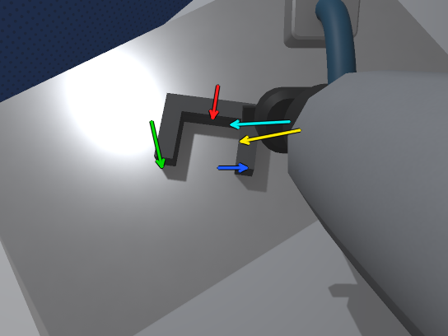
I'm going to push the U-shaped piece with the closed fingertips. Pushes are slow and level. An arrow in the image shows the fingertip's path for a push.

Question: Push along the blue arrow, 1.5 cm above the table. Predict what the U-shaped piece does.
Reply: It slides, and turns counterclockwise by about 10° (seen from above).
